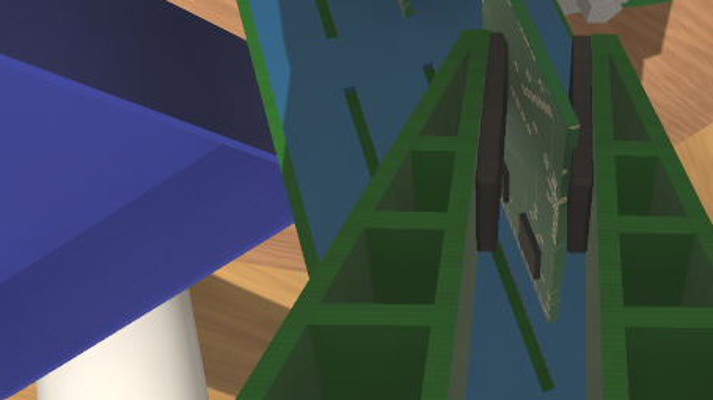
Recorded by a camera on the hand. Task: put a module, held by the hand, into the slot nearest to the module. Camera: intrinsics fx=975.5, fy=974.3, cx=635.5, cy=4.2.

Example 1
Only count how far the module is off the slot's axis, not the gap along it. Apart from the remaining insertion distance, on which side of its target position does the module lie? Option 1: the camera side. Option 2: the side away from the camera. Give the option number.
2

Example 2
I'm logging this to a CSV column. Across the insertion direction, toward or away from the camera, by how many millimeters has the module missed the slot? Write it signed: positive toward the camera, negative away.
-4.9

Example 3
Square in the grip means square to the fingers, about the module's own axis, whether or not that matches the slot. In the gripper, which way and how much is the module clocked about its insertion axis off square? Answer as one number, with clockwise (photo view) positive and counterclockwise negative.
-23°
